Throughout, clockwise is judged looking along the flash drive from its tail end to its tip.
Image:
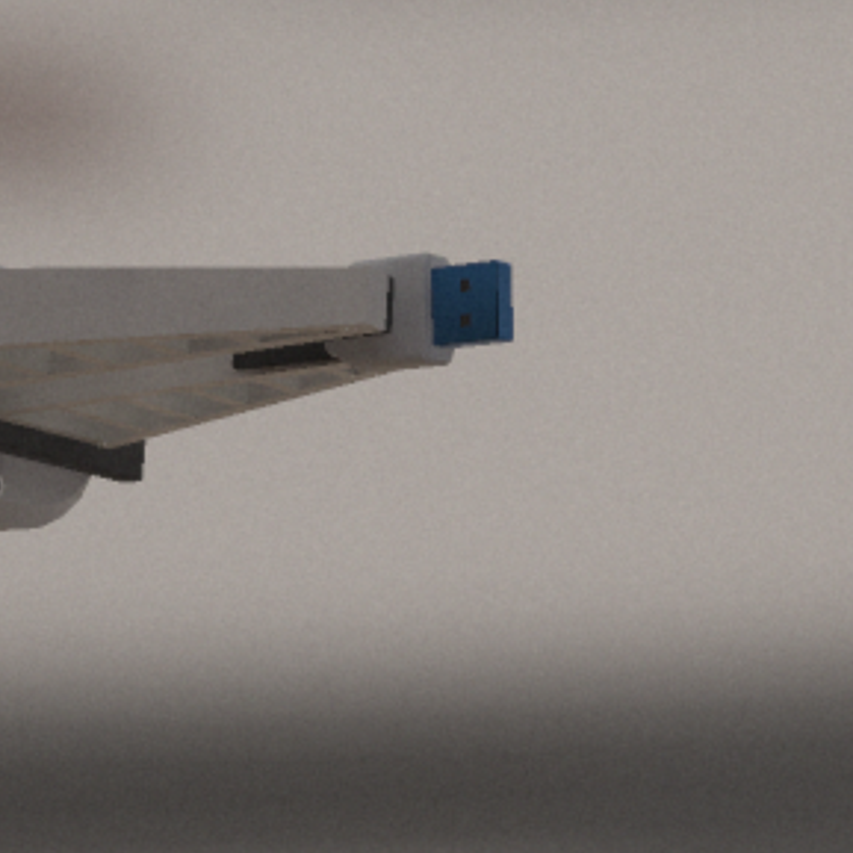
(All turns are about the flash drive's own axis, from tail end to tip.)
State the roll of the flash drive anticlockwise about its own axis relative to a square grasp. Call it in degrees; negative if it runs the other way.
-7
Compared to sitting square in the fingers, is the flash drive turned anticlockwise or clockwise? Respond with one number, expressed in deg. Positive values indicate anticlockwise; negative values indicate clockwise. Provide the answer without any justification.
-7
